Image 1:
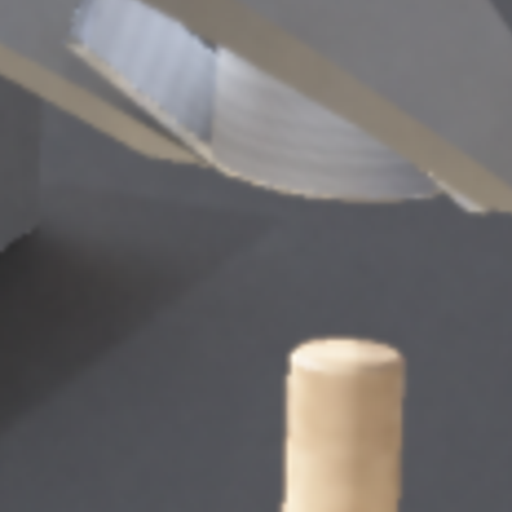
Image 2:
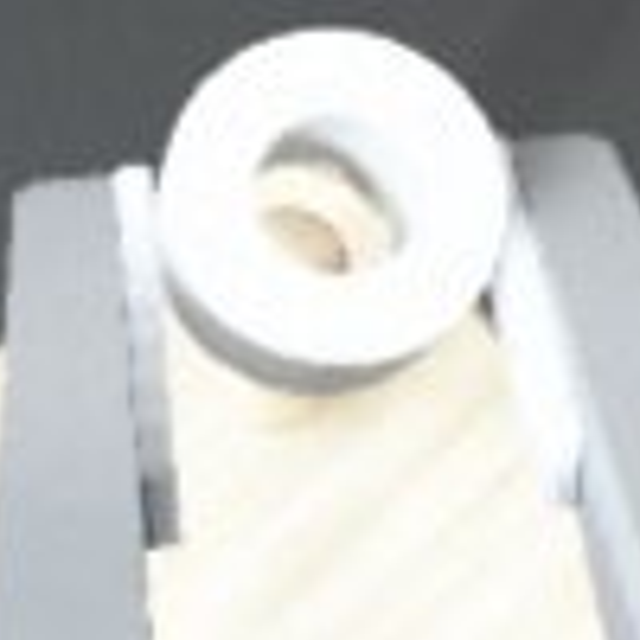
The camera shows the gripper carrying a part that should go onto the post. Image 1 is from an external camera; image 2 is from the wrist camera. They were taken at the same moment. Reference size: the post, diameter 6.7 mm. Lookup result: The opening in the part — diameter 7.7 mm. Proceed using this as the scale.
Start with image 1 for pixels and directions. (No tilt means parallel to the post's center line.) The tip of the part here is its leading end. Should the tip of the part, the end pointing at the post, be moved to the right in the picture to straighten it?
Yes
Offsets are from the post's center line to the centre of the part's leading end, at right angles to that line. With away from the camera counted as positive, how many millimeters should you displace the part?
2.4 mm
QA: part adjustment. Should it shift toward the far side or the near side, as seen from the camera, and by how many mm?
Far side, 2.4 mm
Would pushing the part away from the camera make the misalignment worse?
No
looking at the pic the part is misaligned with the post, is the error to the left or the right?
to the left
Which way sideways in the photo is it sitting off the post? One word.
left
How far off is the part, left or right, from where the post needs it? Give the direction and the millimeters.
0.8 mm left
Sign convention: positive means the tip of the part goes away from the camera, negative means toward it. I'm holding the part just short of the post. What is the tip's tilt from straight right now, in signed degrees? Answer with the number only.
5
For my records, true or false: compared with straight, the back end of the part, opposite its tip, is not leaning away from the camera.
True
